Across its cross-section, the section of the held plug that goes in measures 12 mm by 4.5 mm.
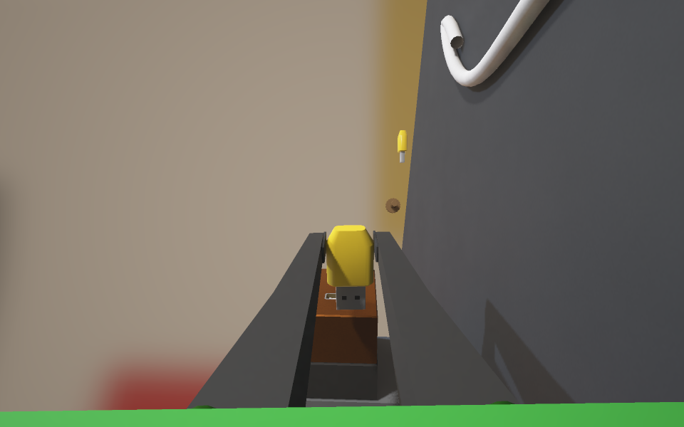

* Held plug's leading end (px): (350, 307)
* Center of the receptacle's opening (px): (339, 296)
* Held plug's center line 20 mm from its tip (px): (350, 263)
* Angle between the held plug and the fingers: 90°
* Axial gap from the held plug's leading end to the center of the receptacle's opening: 8.4 mm
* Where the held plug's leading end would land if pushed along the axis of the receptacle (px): (350, 325)
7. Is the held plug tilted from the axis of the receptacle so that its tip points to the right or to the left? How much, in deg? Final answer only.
1° right
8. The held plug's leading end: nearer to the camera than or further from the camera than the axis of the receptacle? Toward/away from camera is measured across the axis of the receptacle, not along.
Nearer
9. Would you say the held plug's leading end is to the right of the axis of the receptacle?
Yes
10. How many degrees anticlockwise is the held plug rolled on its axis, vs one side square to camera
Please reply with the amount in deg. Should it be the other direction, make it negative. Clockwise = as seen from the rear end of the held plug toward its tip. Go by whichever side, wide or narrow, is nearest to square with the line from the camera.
0
